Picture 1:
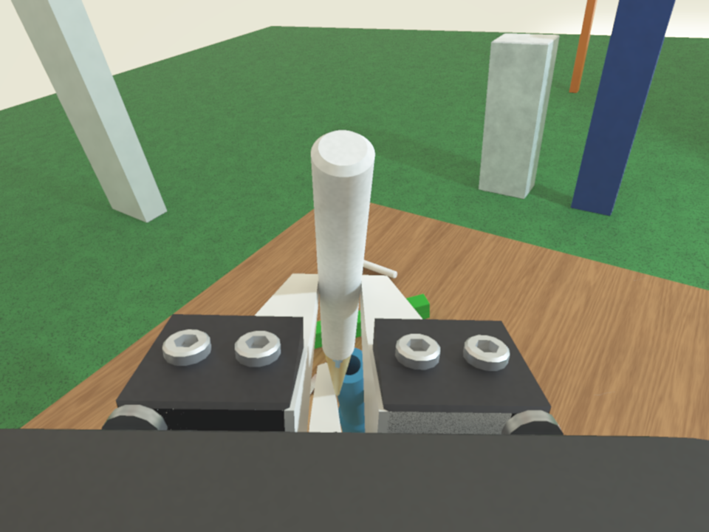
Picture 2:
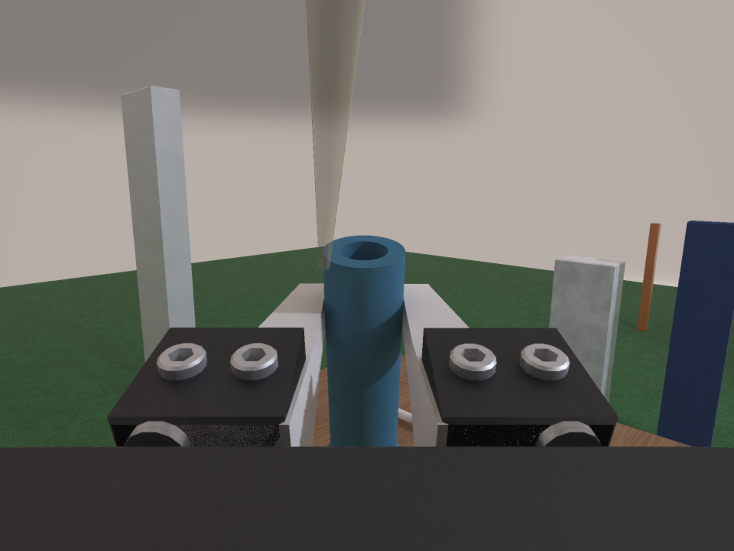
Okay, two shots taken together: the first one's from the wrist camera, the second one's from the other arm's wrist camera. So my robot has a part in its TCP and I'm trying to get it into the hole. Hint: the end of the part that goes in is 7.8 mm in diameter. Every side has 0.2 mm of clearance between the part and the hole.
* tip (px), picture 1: (337, 393)
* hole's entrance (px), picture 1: (349, 364)
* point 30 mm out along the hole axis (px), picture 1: (343, 323)
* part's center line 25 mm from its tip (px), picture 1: (337, 370)
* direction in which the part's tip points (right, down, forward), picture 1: [-0.04, 0.52, 0.85]
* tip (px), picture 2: (324, 267)
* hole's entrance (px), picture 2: (363, 250)
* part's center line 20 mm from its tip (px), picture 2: (329, 132)
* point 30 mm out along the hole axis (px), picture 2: (364, 56)
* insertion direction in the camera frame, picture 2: [0.00, 0.90, 0.44]
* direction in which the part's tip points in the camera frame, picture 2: [-0.09, 0.83, 0.54]
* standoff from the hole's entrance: 1.9 mm
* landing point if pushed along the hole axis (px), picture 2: (324, 278)
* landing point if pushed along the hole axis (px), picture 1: (337, 395)

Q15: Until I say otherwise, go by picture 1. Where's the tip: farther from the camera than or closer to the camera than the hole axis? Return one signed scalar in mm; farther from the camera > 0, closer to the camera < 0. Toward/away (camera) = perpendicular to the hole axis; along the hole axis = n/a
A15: -10.5

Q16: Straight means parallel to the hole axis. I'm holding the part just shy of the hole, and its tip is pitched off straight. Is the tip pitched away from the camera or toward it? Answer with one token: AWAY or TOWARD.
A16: AWAY

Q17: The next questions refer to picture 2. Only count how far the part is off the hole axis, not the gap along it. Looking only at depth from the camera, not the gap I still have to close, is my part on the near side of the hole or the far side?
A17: It's on the near side.
